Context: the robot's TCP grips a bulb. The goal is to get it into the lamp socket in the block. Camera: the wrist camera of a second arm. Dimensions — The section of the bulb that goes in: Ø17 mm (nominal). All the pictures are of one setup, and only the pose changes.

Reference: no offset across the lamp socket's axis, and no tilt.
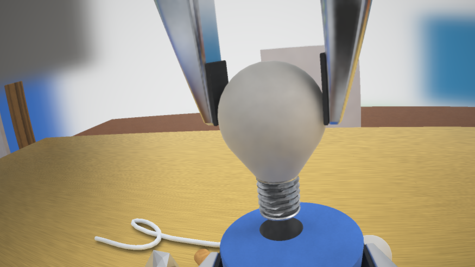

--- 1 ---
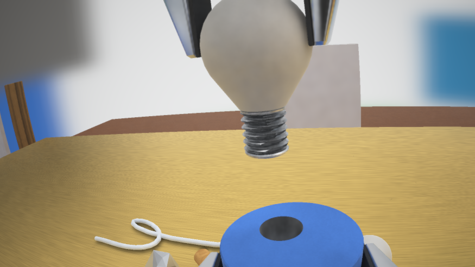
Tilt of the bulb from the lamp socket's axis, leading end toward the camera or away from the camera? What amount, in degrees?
0.0°
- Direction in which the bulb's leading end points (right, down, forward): [0.11, 0.94, 0.31]

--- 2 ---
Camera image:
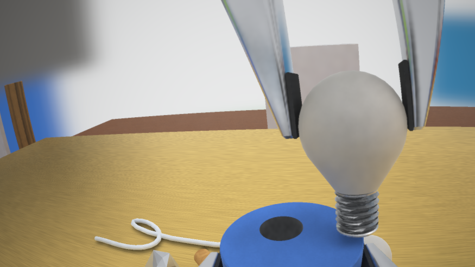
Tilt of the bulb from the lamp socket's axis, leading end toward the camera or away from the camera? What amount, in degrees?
Toward, 8.9°
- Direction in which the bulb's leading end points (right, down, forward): [0.13, 0.98, 0.15]

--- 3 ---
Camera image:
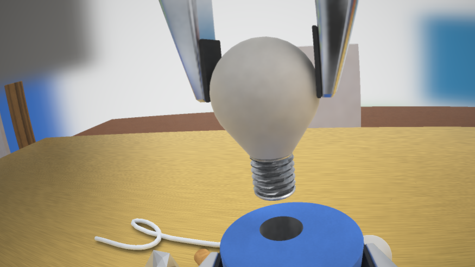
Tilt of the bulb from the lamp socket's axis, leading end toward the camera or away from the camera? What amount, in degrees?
Away, 0.8°
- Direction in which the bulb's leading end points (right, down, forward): [0.12, 0.94, 0.32]

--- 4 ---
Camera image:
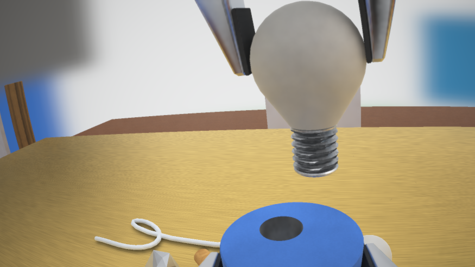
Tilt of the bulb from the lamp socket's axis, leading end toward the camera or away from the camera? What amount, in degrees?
Toward, 0.3°
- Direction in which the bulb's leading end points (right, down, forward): [0.12, 0.95, 0.30]

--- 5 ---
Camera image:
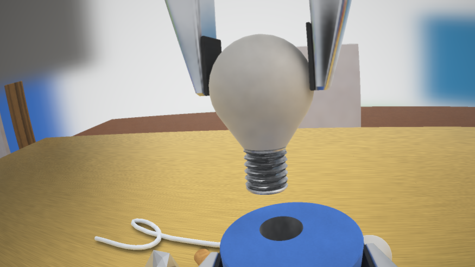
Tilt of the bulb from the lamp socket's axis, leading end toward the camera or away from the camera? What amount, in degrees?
Toward, 6.9°
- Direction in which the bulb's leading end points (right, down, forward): [0.06, 0.98, 0.20]
